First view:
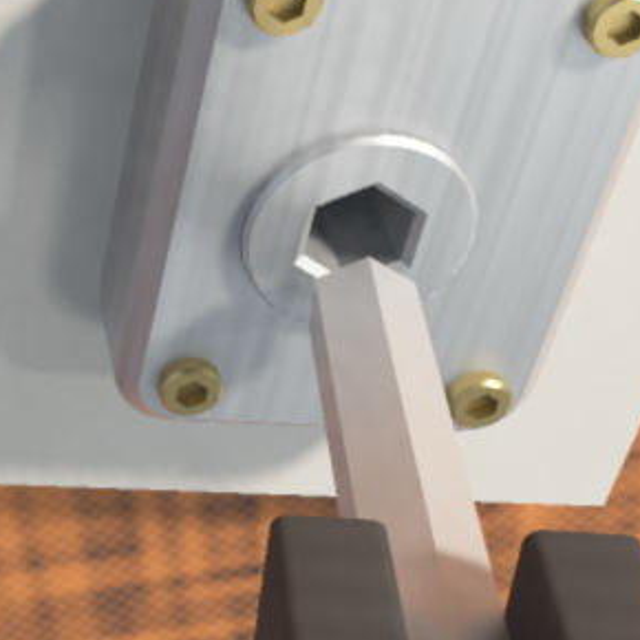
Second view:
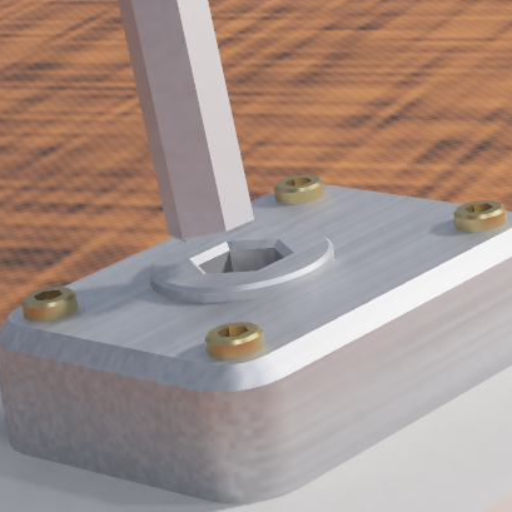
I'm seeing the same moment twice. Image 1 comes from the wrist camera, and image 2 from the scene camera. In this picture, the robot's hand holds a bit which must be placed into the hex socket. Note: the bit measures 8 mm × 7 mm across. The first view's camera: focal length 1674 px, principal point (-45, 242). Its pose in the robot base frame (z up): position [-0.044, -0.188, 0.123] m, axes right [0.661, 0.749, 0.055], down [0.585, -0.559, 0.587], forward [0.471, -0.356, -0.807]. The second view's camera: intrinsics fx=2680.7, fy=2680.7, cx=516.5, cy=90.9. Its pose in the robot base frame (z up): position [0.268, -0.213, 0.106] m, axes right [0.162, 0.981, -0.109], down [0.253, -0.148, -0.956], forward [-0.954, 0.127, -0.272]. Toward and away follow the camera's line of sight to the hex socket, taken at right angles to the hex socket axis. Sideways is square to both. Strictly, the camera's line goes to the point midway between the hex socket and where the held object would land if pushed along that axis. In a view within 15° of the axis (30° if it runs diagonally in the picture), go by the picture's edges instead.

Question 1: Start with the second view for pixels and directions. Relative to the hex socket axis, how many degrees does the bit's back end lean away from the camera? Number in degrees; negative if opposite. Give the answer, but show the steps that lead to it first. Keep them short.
If it were straight, the bit would be seen about 72° from end-on
It's seen about 80° from end-on
Its back end leans 80 - 72 = 8° farther from the camera, so its leading end points closer to the camera
=> 8
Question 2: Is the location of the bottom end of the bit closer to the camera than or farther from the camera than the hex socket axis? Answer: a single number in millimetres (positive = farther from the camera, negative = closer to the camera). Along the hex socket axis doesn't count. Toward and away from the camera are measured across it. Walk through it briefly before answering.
The second view: leading end at (212, 232), hex socket at (241, 255)
The first view: leading end at (360, 300), hex socket at (361, 239)
Let g be the gap along the axis, d the offset away from the second view's camera, and s the offset to the right in the second view
s ≈ -2.3 mm
In the second view it looks 2.5 mm out along the axis: 0.95 g + 0.32 d = 2.5
In the first view it looks 4.0 mm out along the axis: 0.63 g - 0.75 d - 0.2 s = 4.0
Solving: g = 3.3 mm, d = -2.0 mm
=> -2.0
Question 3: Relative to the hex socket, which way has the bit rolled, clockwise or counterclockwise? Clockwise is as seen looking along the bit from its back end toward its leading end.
counterclockwise
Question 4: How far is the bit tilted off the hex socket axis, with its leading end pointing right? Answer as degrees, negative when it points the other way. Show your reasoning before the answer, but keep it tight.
Leading end at (212, 232)
20 mm back along its center line: (166, 17)
If it were straight, that would be at (180, 20)
The difference has a component of 14.1 px left
At about 11.28 px/mm, that's 14.1 / 11.28 = 1.2 mm
Its back end leans asin(1.2 / 20) = 3° that way, so its leading end points right
=> 3
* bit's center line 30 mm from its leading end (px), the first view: (424, 600)
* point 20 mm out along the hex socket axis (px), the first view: (441, 427)
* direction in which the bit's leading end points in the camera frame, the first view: [0.08, -0.53, 0.84]
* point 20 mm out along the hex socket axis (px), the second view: (211, 47)
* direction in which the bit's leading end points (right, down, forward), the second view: [0.19, 0.97, 0.14]
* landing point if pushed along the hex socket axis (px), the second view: (217, 266)
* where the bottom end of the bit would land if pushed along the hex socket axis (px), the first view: (348, 272)
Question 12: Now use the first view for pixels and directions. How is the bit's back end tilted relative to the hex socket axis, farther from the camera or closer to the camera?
closer
